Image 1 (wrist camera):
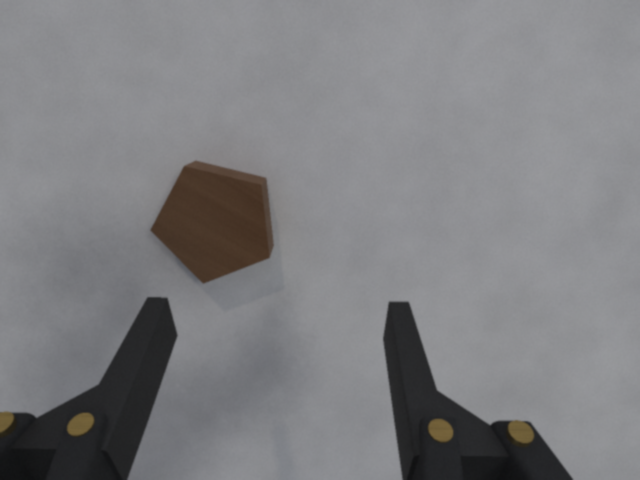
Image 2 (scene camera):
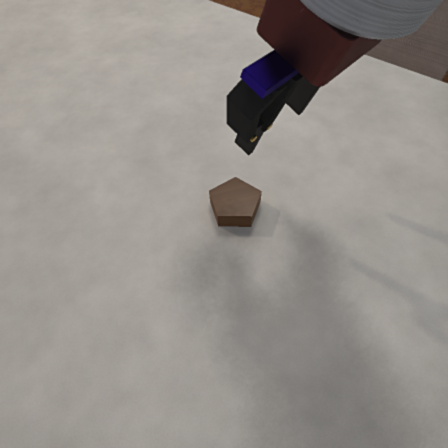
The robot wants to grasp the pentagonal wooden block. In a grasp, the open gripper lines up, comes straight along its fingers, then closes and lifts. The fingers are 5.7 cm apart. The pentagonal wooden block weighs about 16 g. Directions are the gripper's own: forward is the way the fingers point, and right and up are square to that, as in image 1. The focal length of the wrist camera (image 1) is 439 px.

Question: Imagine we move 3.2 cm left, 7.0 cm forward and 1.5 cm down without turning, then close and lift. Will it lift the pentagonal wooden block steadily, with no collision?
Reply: Yes
